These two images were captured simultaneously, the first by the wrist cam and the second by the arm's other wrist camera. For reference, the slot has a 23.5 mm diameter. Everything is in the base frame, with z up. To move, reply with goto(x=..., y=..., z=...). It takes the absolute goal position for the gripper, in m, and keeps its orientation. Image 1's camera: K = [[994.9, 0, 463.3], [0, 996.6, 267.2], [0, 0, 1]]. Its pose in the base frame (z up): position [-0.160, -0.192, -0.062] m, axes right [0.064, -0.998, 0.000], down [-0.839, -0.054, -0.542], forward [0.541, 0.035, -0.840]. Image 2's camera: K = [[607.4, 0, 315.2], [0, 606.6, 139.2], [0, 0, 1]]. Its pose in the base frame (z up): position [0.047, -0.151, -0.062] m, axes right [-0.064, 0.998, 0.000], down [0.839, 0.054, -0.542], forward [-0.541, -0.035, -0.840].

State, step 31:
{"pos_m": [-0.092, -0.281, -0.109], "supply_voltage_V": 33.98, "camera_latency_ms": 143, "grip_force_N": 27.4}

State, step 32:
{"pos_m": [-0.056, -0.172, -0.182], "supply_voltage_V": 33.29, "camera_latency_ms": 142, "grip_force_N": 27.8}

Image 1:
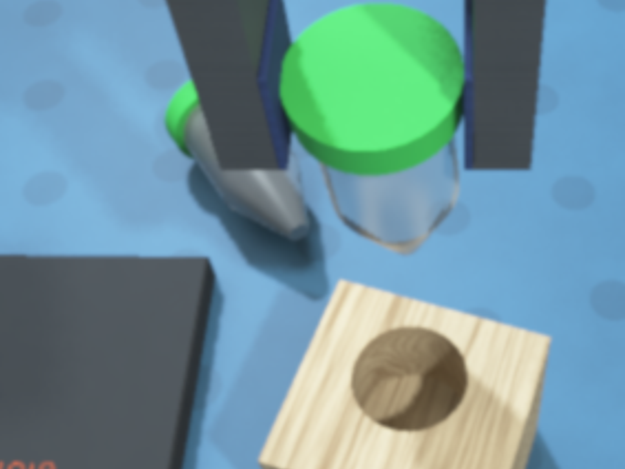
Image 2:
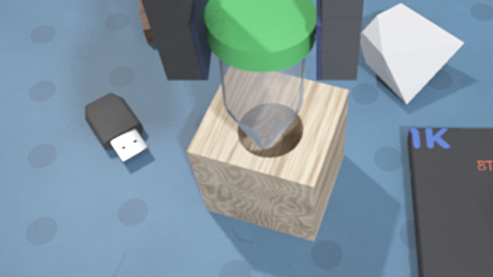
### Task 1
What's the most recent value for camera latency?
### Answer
142 ms

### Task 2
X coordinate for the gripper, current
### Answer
-0.056

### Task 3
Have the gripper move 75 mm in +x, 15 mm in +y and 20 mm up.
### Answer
goto(x=0.019, y=-0.157, z=-0.162)

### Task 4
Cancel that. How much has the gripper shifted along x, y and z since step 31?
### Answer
[0.036, 0.109, -0.073]
